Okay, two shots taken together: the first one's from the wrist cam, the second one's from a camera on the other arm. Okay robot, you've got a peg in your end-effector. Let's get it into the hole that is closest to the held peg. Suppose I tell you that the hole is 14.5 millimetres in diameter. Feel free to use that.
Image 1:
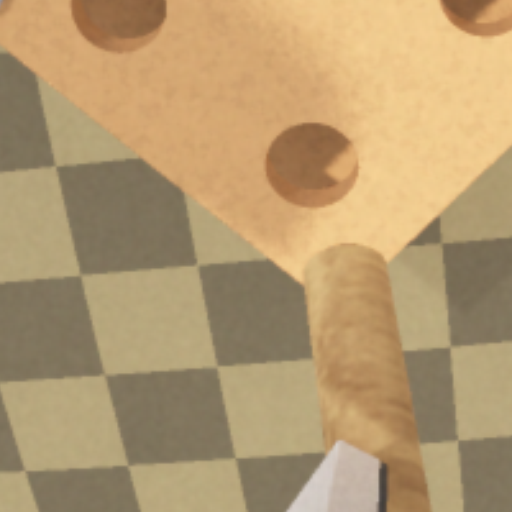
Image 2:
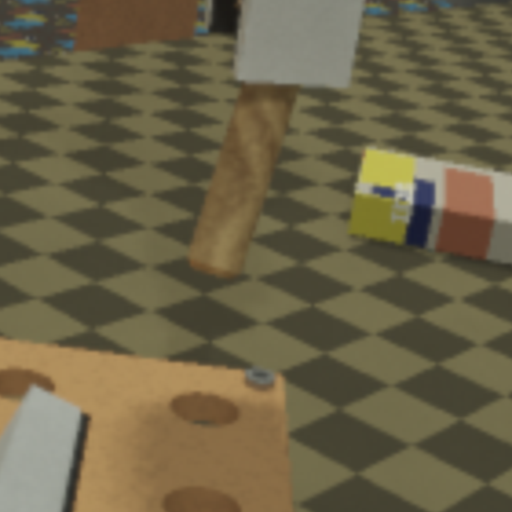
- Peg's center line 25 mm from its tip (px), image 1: [367, 417]
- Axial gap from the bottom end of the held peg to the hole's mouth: 28.0 mm
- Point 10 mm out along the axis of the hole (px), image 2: [211, 365]
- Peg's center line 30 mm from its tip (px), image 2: [256, 130]
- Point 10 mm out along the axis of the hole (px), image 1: [309, 194]
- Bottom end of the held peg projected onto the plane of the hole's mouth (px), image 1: [346, 174]
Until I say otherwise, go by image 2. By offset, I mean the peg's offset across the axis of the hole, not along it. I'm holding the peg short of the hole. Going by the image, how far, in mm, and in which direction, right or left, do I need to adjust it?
2.8 mm, right
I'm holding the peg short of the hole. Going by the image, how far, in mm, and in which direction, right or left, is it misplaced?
2.8 mm, left
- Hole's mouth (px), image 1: [312, 166]
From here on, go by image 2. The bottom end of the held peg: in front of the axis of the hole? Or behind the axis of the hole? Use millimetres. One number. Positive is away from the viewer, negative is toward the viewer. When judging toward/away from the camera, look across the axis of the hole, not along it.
4.8
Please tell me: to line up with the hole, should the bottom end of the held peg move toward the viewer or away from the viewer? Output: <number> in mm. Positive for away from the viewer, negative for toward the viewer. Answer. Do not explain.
-4.8
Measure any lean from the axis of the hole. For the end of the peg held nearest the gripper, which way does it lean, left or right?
right
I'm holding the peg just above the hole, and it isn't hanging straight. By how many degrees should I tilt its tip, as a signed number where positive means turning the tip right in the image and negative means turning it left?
9°
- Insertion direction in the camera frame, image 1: [-0.03, -0.46, 0.89]
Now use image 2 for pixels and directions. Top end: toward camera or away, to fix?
toward
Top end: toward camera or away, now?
away
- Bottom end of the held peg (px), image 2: [211, 273]
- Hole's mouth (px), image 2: [205, 408]
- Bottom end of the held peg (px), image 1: [343, 263]
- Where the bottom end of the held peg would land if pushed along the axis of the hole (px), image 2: [193, 396]
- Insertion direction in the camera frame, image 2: [-0.15, 0.93, 0.34]
